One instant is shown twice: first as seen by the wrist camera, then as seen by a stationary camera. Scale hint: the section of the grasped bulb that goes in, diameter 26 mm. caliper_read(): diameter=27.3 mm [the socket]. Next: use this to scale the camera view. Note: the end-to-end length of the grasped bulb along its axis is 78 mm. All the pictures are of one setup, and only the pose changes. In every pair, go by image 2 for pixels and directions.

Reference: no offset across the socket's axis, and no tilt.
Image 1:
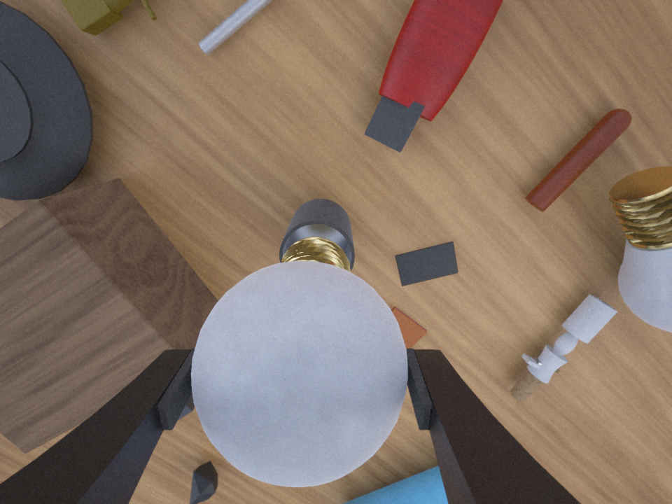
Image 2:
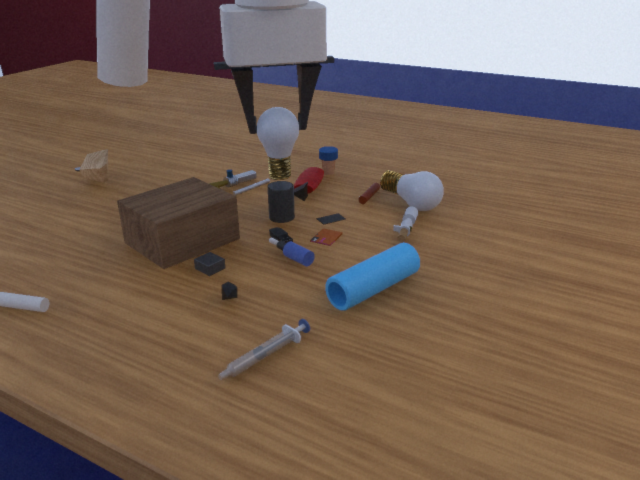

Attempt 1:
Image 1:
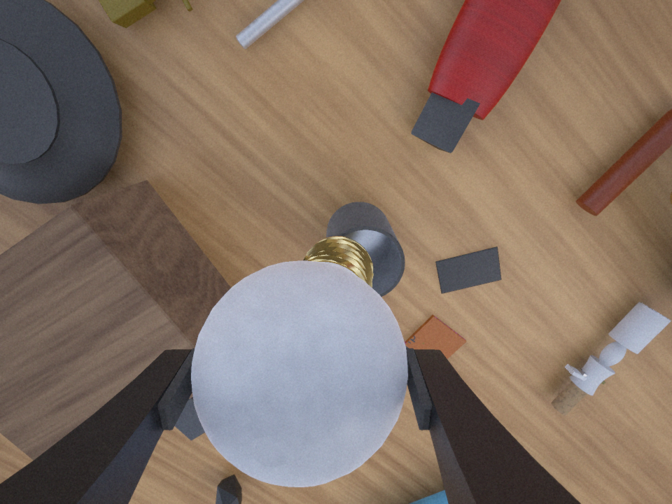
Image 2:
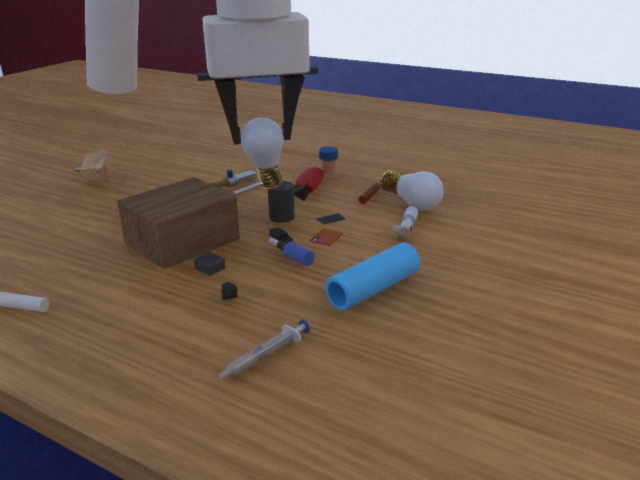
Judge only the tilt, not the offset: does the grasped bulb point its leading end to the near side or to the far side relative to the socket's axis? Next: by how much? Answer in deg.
2° to the far side

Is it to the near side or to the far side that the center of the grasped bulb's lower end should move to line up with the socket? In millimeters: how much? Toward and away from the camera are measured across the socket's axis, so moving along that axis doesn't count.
1 mm to the far side

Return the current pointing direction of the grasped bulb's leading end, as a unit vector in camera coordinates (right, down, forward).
[0.17, 0.85, 0.49]

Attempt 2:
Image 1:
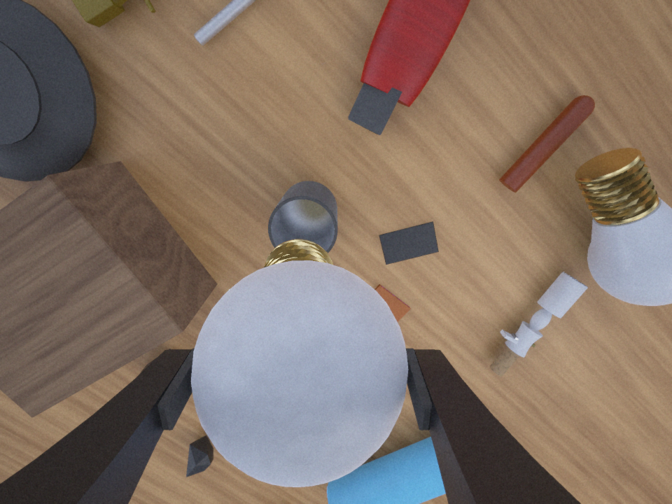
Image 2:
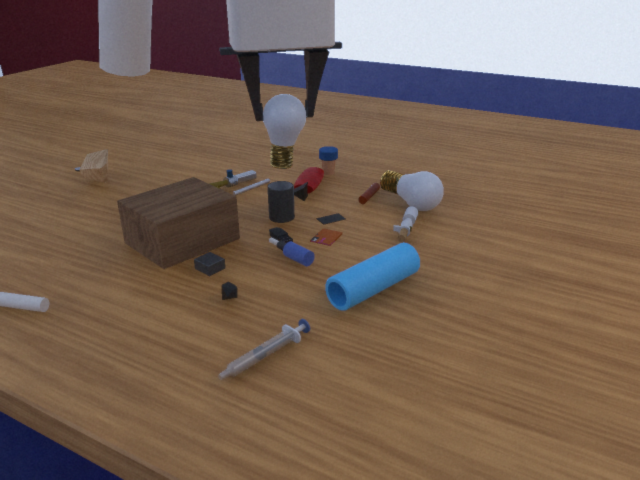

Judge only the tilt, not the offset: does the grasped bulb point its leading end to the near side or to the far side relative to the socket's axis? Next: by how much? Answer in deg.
2° to the near side

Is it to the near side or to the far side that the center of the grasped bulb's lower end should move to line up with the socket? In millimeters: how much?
7 mm to the far side

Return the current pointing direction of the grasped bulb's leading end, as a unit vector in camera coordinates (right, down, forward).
[-0.09, 0.90, 0.43]

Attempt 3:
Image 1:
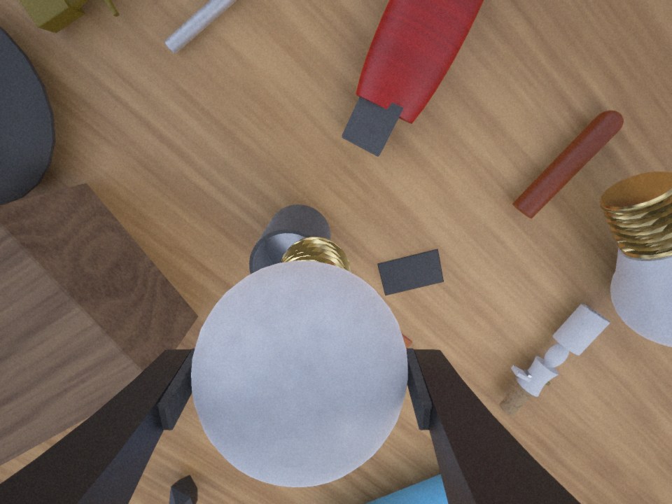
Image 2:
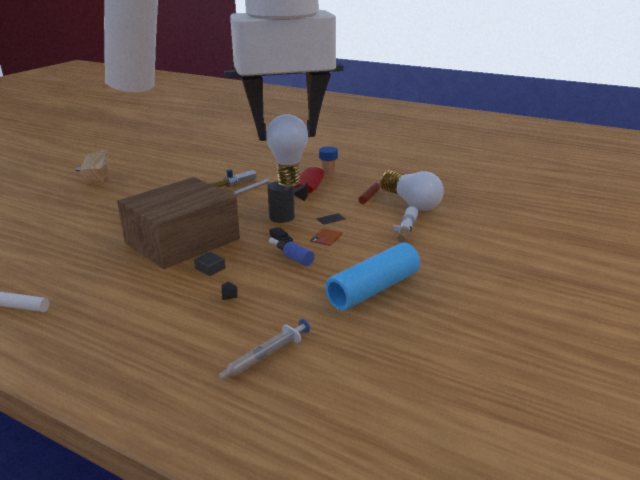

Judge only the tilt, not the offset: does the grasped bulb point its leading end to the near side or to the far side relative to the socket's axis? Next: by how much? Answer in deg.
0°

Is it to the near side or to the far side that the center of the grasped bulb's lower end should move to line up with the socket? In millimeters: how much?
2 mm to the near side

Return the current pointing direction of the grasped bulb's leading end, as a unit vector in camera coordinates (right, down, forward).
[0.01, 0.89, 0.46]
